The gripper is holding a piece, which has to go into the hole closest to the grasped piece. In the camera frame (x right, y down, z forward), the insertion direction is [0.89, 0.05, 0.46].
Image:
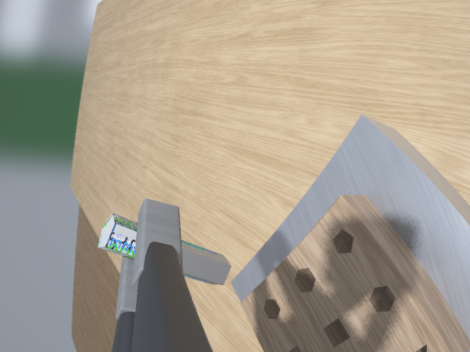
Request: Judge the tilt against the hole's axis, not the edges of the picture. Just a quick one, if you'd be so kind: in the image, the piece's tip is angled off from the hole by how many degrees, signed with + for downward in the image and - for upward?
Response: +21°
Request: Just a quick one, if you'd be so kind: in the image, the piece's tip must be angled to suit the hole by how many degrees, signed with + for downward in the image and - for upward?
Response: -21°
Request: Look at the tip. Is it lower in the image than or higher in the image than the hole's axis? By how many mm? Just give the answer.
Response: 2 mm lower
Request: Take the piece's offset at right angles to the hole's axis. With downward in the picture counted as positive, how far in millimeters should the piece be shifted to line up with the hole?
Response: -2 mm
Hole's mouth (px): [343, 242]
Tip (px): [220, 271]
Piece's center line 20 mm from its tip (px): [176, 256]
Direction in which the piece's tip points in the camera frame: [0.85, 0.40, 0.35]
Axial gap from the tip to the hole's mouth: 88 mm
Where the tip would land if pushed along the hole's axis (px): [341, 246]
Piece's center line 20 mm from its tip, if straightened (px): [173, 277]
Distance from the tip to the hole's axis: 3 mm
